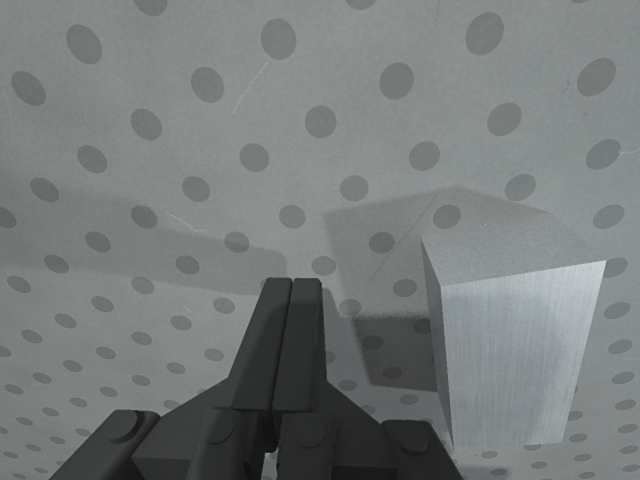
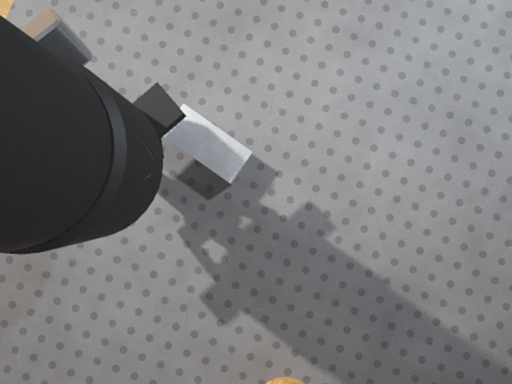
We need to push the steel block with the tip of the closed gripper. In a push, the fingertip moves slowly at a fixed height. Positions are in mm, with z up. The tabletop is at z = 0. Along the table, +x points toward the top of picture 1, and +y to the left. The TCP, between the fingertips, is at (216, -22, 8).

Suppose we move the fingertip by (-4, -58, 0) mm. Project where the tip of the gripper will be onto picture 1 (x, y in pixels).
(515, 317)

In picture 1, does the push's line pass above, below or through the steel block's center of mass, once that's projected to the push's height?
Above it

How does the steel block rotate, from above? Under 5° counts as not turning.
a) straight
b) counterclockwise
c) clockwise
c
